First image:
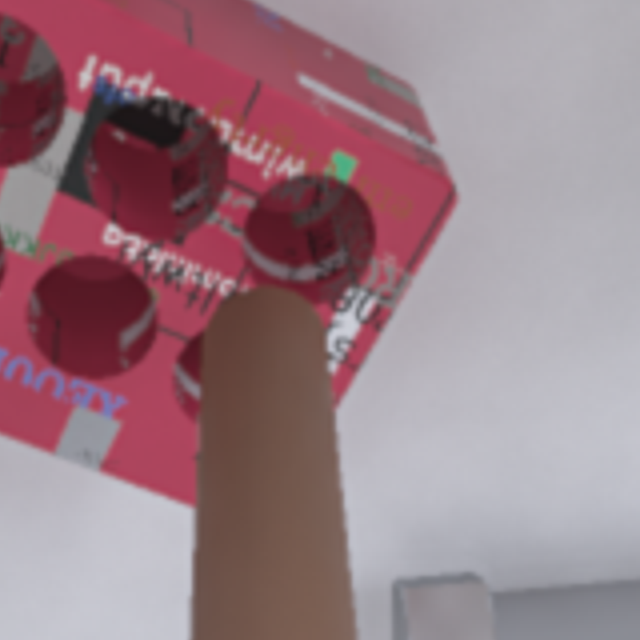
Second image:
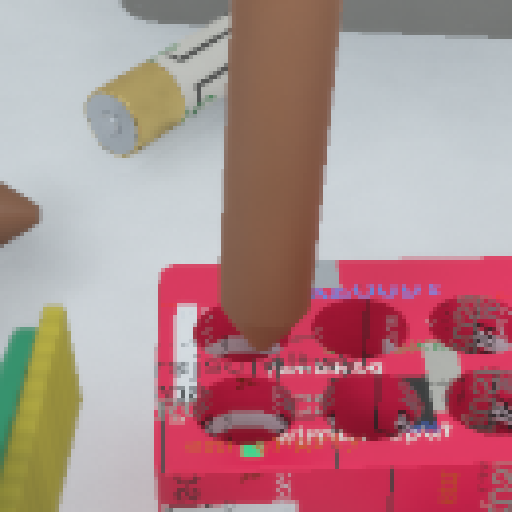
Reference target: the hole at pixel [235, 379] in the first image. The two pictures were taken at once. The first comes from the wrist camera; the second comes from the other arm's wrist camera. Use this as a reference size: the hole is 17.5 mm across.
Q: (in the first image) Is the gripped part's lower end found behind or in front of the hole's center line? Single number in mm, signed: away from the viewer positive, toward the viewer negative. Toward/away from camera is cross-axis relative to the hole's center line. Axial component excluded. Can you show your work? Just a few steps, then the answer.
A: The first image: tip at (264,314), hole at (235,379)
The second image: tip at (261,342), hole at (242,331)
Let g be the gap along the axis, d the offset away from the first image's camera, and s the offset to the right in the first image
s ≈ 4.8 mm
In the first image it looks -7.5 mm out along the axis: 0.48 g + 0.87 d - 0.02 s = -7.5
In the second image it looks -1.9 mm out along the axis: 0.79 g + 0.51 d - 0.35 s = -1.9
Solving: g = 8.1 mm, d = -13.0 mm
Answer: -13.0
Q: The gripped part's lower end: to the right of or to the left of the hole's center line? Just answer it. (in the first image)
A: right
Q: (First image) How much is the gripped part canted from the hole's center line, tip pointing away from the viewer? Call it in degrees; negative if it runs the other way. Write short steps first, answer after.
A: If it were straight, the gripped part would be seen about 27° from end-on
It's seen about 24° from end-on
Its rear end leans 27 - 24 = 3° toward the viewer, so its tip points away from the viewer
Answer: 3
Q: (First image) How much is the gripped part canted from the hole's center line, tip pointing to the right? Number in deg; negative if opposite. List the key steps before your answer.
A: Tip at (264,314)
50 mm back along its center line: (270,530)
If it were straight, that would be at (299,544)
The difference has a component of 27.2 px to the left
At about 9.83 px/mm, that's 27.2 / 9.83 = 2.8 mm
Its rear end leans asin(2.8 / 50) = 3° that way, so its tip points to the right
Answer: 3
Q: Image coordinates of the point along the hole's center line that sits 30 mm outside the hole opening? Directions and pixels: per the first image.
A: (250,502)
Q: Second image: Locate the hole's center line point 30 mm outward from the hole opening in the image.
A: (238,188)
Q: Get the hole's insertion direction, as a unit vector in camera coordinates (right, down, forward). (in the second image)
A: [-0.03, 0.74, 0.67]
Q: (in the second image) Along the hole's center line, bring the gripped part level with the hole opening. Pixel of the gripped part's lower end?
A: (262,378)
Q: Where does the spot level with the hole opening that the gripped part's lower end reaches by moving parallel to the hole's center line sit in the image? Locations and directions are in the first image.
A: (259,286)
